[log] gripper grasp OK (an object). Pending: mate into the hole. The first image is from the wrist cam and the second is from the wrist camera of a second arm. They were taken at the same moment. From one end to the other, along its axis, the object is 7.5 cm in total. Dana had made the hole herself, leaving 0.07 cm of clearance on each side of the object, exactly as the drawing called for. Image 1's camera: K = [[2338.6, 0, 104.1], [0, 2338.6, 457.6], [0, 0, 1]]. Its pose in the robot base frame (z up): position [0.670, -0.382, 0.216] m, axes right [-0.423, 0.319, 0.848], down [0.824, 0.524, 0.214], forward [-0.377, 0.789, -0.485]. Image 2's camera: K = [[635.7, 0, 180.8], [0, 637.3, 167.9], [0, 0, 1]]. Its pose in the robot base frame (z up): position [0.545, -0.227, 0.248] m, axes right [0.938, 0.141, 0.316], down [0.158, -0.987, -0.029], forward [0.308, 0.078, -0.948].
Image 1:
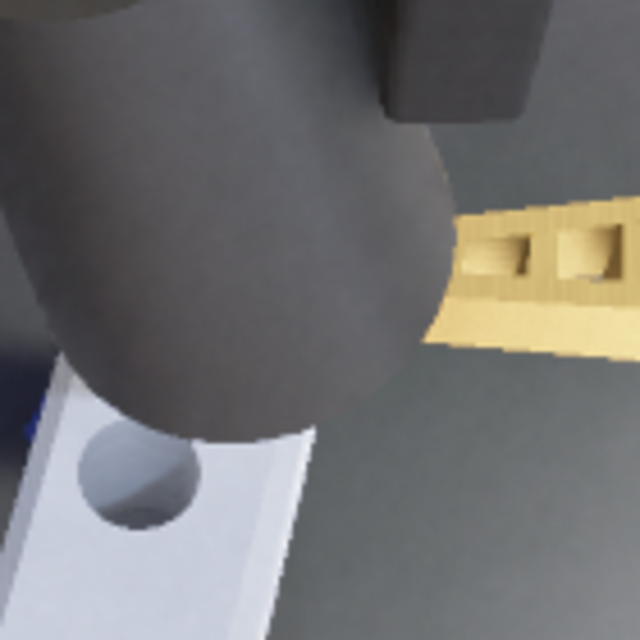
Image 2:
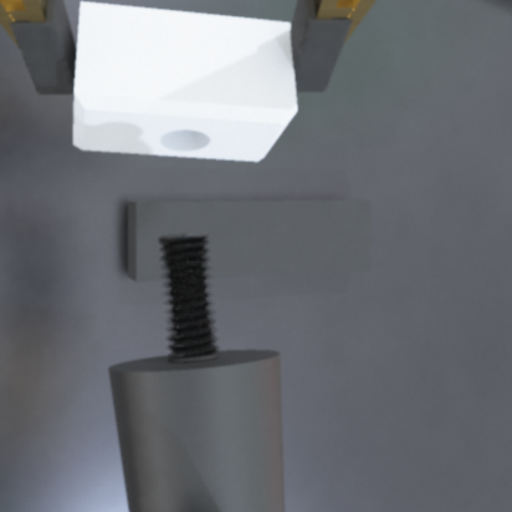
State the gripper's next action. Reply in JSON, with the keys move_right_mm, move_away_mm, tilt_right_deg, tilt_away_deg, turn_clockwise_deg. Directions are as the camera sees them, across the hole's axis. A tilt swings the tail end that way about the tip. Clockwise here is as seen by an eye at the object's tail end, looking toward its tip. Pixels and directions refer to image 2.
{"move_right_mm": 0.4, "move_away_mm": 12.6, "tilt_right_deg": -5, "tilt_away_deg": -11, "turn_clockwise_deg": 0}
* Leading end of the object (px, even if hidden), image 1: (288, 356)
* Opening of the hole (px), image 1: (139, 472)
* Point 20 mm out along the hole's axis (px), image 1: (136, 380)
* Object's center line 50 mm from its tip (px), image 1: (168, 64)
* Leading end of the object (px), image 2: (183, 235)
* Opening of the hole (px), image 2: (184, 141)
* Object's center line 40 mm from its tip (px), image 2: (202, 462)
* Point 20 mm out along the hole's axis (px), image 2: (185, 227)
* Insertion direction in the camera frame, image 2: [0.00, -0.92, 0.38]
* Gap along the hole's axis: 25.5 mm
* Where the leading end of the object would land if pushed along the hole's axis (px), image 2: (182, 114)
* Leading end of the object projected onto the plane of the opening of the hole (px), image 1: (276, 476)
